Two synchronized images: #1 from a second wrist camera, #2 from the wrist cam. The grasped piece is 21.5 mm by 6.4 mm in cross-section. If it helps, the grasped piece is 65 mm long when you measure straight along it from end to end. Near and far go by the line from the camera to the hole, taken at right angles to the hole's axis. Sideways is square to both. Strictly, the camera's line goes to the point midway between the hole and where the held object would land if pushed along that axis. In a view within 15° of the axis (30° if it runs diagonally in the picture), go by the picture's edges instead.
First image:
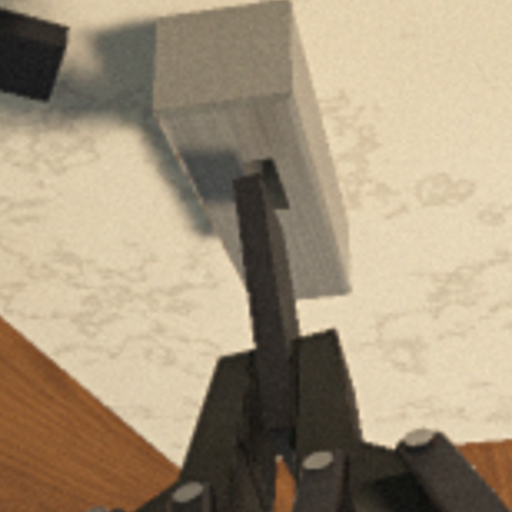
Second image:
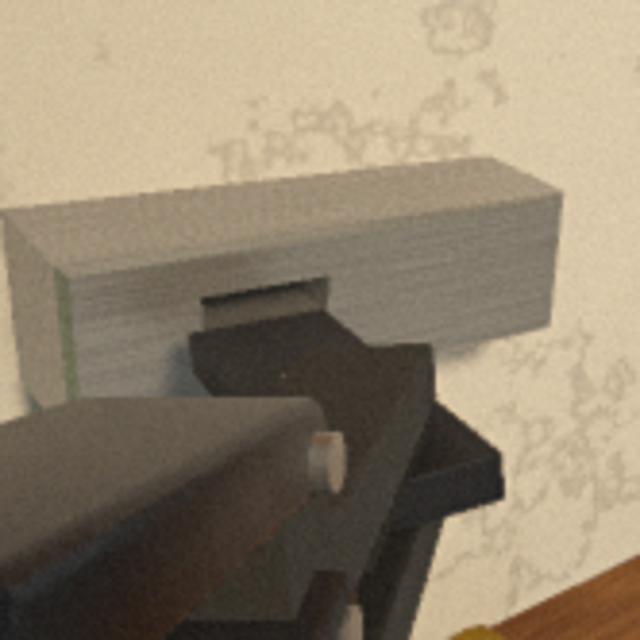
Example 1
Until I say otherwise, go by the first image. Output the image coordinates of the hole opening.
(267, 185)
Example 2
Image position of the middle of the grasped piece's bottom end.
(258, 205)
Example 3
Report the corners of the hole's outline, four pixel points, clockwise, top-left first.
(242, 161), (272, 157), (291, 208), (263, 211)
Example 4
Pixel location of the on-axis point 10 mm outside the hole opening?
(268, 221)
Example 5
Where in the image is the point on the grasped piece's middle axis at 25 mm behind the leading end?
(271, 289)
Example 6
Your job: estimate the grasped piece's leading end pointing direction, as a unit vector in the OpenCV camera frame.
[-0.15, -0.80, 0.59]
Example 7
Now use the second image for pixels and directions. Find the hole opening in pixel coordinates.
(267, 305)
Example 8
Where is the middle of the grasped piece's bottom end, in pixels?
(259, 338)
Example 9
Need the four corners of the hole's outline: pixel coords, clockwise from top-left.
(201, 298), (328, 275), (328, 313), (202, 338)
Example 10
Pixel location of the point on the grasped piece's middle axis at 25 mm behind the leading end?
(308, 388)
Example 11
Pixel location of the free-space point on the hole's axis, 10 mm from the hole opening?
(295, 328)
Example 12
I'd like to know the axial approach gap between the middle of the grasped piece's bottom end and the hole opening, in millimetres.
9.2 mm
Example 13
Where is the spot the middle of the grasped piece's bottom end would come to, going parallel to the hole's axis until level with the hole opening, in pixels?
(234, 317)
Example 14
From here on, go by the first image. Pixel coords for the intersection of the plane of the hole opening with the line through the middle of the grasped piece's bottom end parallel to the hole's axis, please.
(258, 173)
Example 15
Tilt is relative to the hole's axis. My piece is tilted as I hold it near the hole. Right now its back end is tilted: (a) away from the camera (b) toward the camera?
b
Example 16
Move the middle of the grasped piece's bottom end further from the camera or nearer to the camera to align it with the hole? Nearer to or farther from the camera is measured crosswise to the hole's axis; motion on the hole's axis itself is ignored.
Further
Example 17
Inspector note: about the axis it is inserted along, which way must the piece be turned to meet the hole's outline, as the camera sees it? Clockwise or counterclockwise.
clockwise
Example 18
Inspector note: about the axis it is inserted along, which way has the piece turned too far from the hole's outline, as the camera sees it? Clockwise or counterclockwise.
counterclockwise
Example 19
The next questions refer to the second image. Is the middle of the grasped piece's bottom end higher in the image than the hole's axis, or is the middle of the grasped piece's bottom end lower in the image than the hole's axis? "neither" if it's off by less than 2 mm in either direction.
Lower
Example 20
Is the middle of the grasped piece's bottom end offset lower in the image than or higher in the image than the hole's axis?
Lower
